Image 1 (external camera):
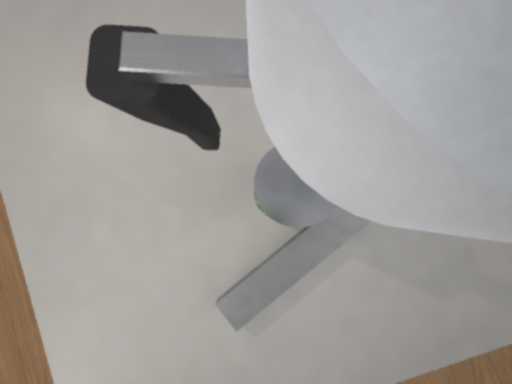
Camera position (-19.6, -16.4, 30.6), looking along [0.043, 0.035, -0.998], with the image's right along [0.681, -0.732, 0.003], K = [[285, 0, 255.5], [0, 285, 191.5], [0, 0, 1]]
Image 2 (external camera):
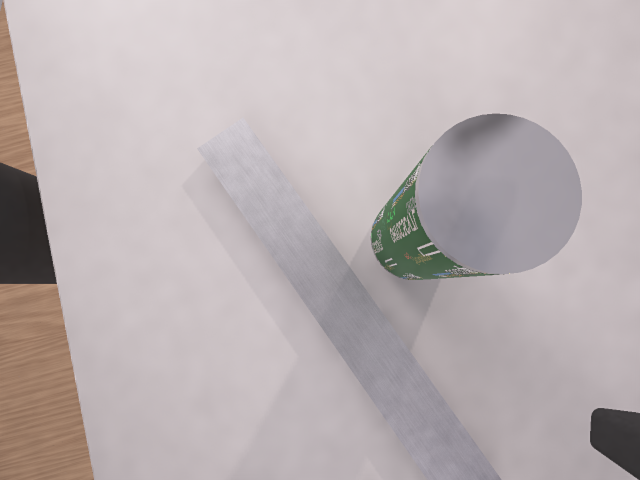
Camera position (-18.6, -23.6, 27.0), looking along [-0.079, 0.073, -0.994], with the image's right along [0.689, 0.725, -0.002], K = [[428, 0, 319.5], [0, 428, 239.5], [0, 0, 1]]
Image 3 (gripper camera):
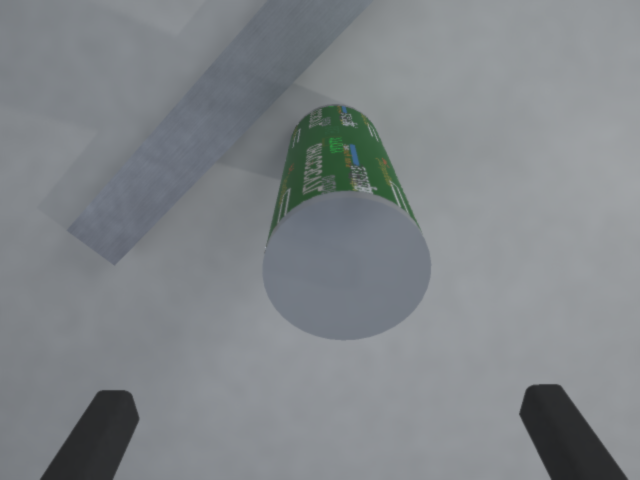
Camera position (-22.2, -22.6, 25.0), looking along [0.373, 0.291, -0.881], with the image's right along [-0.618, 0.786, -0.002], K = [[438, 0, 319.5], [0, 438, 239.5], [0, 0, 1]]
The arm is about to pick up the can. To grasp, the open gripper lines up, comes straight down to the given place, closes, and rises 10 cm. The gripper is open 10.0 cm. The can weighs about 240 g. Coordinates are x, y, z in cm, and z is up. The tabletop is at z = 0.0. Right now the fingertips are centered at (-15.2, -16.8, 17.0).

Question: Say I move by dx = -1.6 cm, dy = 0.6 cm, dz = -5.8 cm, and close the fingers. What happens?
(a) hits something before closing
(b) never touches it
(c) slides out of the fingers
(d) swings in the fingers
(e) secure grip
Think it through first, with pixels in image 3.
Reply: Open fingertips: (230, 263) and (503, 258)
Their height above the table: 11.2 cm
Way in: clear.
The fingers overlap it by 2.2 cm from their tips.
Width at the pads: 5.3 cm
Once gripped, the pads press on it about 10° from head-on.
Weight: about 240 g
Center of mass: (338, 194), 0.8 cm horizontally from the middle of where it's gripped
The pads can hold that.
Answer: e

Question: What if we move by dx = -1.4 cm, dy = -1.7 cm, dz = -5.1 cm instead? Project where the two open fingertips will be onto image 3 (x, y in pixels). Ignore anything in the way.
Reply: (164, 241) and (459, 236)

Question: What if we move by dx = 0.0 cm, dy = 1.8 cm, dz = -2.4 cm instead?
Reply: (215, 370) and (528, 366)

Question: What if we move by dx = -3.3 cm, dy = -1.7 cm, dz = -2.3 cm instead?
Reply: (167, 241) and (544, 235)

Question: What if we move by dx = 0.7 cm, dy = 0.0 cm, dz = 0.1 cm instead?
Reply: (122, 424) and (504, 419)

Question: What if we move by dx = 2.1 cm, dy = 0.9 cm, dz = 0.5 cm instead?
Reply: (122, 478) and (490, 474)
